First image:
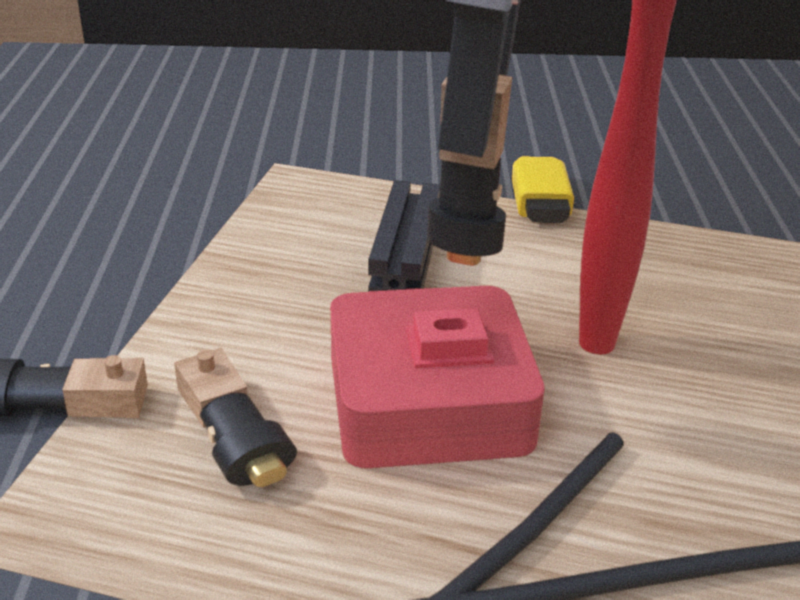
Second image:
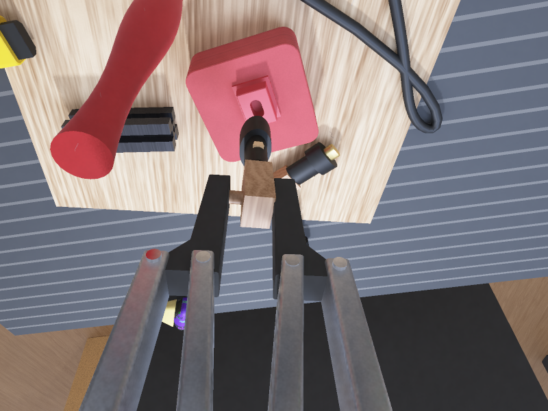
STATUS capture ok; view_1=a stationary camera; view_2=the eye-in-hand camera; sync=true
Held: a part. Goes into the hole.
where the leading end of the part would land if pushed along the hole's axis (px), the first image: [459, 323]

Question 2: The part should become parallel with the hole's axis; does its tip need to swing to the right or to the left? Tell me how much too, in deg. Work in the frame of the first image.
0°
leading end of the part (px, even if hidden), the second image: [254, 129]
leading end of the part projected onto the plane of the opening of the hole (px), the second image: [254, 104]

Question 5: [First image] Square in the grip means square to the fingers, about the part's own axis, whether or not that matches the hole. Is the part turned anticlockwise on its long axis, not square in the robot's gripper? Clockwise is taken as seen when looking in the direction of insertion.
no
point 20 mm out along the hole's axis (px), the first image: [453, 272]
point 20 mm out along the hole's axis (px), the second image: [257, 129]
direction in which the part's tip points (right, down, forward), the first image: [-0.03, 0.81, 0.59]

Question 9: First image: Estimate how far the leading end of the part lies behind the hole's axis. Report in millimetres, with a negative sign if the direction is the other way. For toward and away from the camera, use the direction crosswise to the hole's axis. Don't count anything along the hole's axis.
1
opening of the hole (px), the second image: [257, 109]
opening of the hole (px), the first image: [450, 324]

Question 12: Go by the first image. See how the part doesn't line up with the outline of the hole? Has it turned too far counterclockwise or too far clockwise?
clockwise

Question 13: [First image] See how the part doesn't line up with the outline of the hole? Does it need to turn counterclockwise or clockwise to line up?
counterclockwise
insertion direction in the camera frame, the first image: [-0.02, 0.82, 0.57]
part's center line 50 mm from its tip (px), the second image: [257, 197]

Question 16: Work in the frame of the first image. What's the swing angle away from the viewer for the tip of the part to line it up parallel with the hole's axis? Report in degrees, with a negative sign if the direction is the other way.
-1

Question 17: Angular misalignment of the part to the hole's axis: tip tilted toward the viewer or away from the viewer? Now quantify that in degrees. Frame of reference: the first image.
away, 1°
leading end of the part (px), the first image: [463, 259]
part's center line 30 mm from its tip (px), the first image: [470, 173]
